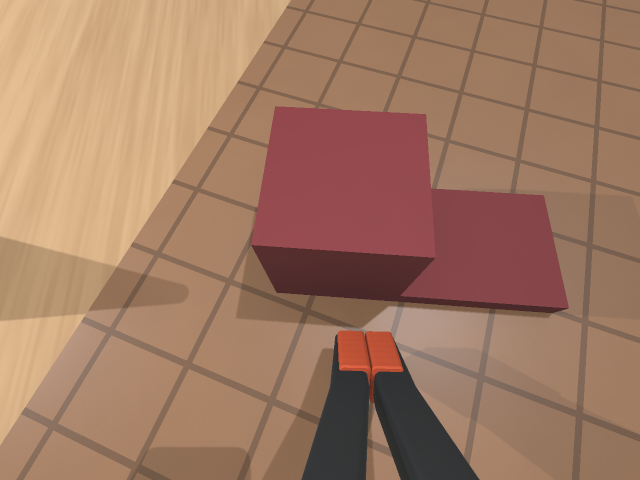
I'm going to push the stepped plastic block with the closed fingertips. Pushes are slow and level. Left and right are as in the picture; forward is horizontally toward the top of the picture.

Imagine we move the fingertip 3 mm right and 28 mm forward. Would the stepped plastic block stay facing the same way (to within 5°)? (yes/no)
yes
